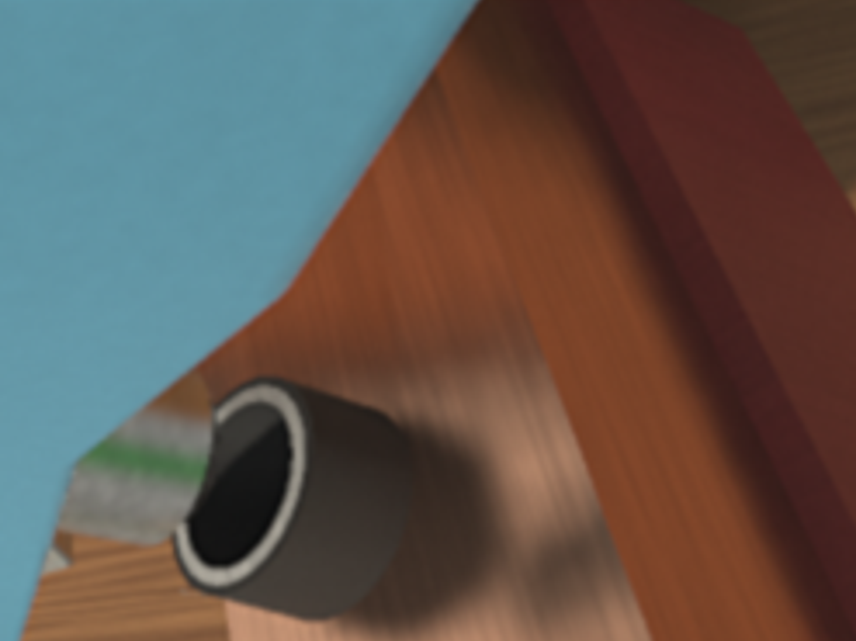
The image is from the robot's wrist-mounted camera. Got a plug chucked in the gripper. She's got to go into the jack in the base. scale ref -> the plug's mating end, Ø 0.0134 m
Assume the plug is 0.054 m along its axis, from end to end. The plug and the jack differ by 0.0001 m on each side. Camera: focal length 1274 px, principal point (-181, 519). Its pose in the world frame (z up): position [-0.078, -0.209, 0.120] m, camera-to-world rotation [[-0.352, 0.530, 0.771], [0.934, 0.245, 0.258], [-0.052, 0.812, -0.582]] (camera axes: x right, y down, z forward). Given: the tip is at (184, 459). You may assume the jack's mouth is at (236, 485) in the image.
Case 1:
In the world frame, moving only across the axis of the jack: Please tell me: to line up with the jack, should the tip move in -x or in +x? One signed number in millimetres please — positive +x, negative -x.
4.1
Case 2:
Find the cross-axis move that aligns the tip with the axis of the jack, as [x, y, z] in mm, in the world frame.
[4.1, 0.0, -2.9]
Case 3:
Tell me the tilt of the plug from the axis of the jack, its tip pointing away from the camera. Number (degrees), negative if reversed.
0
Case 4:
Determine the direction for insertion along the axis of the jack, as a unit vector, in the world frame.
[0.00, 1.00, 0.00]
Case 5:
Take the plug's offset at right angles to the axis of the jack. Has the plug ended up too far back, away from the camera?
No
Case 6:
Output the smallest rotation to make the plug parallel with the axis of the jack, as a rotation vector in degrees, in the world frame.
[3, 0, -4]
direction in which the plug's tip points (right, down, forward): [0.96, 0.16, 0.24]
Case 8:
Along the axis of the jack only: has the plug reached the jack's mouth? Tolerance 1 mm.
no
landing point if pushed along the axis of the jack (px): (275, 486)
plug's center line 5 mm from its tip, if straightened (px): (124, 441)
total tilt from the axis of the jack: 5°
